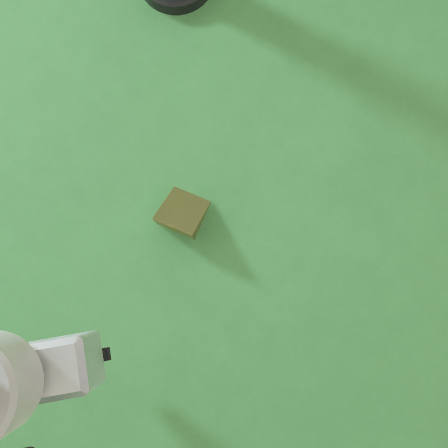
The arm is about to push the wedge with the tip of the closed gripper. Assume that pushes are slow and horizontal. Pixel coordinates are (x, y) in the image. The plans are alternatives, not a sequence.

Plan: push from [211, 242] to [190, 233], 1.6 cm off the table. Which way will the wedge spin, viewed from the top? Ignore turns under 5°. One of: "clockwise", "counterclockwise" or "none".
clockwise

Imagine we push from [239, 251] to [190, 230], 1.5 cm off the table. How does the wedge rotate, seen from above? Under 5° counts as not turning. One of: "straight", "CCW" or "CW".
CW

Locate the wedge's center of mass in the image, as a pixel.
[180, 216]

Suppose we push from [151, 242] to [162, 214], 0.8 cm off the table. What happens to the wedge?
It slides, and turns clockwise by about 35° (seen from above).

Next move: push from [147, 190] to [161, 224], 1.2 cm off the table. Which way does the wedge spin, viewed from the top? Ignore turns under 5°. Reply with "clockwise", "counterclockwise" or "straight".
counterclockwise

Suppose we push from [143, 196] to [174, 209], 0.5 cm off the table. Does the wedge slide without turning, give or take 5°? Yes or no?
No

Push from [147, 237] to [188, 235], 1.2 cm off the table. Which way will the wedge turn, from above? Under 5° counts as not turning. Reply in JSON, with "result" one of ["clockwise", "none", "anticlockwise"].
{"result": "anticlockwise"}

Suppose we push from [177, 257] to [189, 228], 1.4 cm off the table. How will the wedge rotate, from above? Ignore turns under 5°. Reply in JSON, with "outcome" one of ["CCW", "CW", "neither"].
{"outcome": "CCW"}

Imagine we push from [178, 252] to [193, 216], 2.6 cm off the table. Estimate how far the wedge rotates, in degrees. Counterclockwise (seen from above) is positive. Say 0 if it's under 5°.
43

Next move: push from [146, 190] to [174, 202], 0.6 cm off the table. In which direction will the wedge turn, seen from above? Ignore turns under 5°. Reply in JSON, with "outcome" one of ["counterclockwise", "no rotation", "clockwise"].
{"outcome": "clockwise"}
